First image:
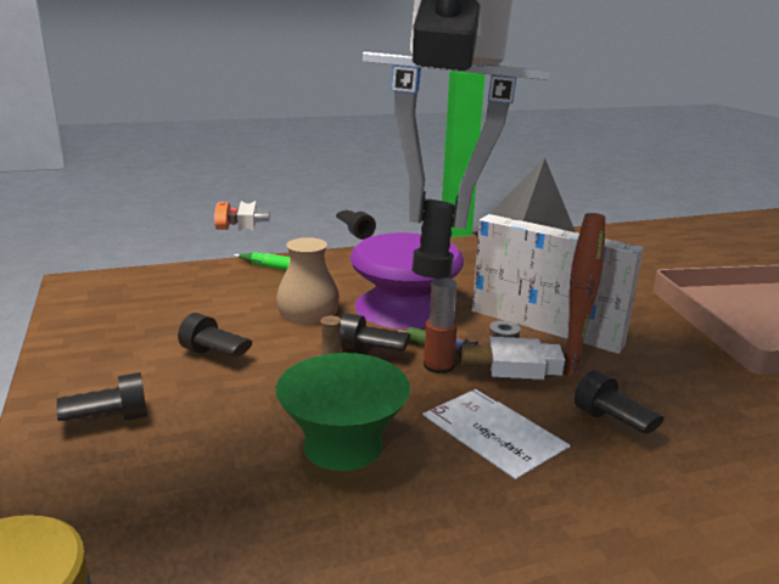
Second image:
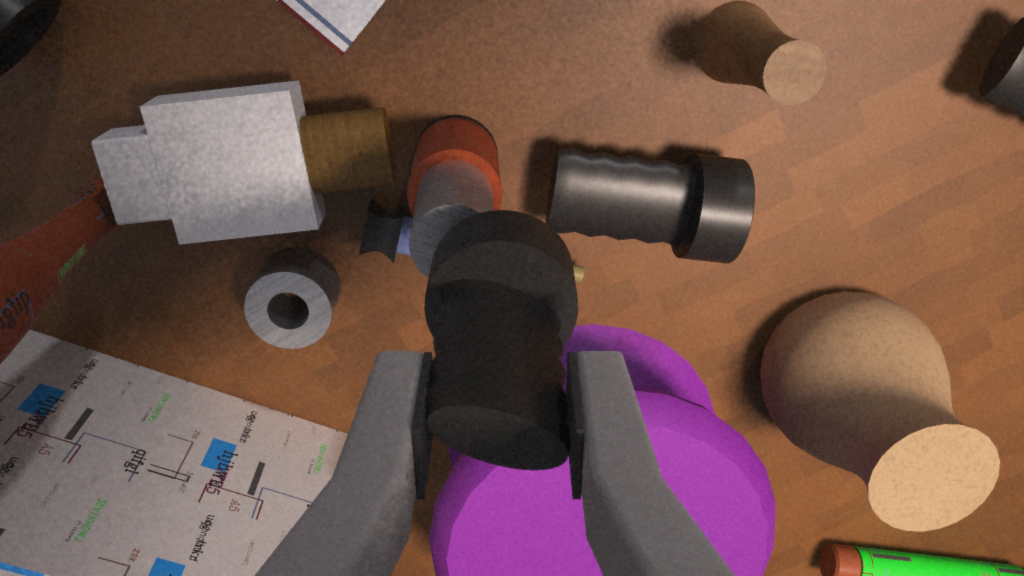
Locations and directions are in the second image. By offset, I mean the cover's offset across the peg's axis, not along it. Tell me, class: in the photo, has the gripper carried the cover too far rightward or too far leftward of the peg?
It has carried it too far rightward.

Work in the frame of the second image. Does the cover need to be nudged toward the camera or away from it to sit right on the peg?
Toward it

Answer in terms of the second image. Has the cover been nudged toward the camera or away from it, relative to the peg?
Away from it

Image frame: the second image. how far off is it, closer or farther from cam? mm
farther, 4.6 mm

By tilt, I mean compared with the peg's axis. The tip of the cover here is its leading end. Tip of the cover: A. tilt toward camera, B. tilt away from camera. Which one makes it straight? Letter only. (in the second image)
B

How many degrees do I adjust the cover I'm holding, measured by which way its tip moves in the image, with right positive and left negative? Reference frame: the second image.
-3.0°
